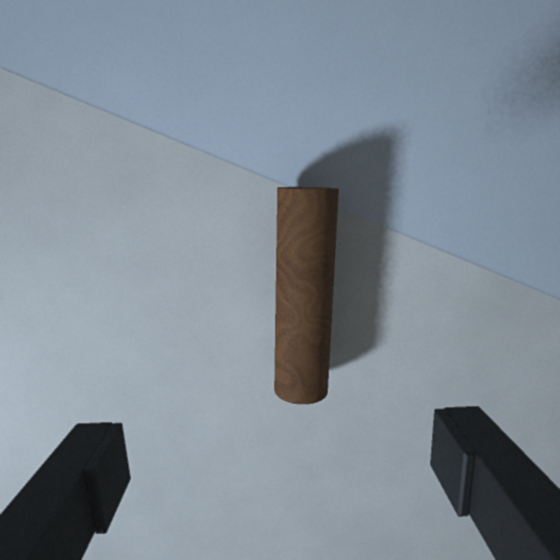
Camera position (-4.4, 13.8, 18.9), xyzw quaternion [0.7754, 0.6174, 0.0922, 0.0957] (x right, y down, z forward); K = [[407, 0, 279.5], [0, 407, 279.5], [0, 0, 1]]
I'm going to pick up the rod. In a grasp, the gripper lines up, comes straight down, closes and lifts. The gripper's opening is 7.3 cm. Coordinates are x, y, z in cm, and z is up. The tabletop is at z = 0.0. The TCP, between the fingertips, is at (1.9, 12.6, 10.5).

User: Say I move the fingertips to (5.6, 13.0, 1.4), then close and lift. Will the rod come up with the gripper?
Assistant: Yes

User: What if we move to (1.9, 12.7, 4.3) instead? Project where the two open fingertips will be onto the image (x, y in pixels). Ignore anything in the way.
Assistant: (183, 344) and (371, 337)

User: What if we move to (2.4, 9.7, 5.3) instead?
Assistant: (103, 384) and (301, 375)

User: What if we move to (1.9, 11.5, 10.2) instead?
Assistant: (87, 450) and (379, 437)

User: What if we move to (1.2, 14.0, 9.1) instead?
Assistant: (185, 382) and (456, 370)

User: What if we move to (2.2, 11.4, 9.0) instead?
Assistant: (108, 433) and (369, 421)

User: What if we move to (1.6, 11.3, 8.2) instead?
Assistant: (108, 399) and (356, 388)

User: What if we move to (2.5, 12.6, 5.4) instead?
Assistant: (180, 372) and (380, 363)
